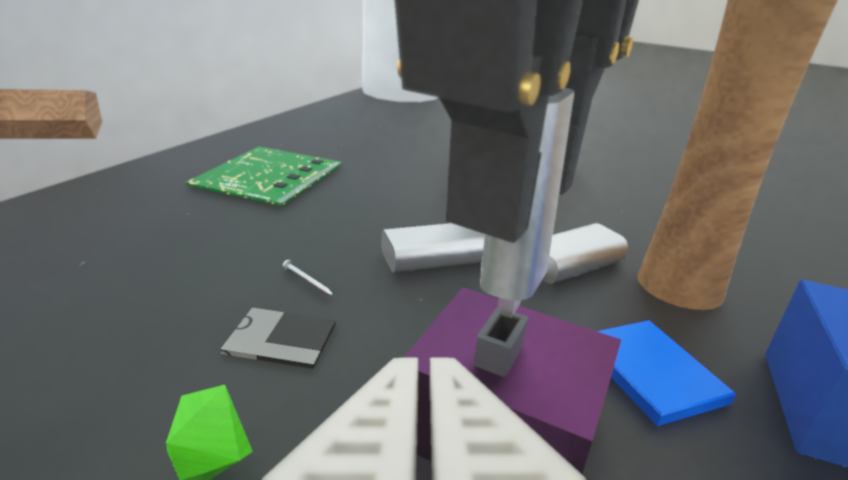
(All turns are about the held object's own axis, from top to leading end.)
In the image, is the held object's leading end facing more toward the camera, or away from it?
away
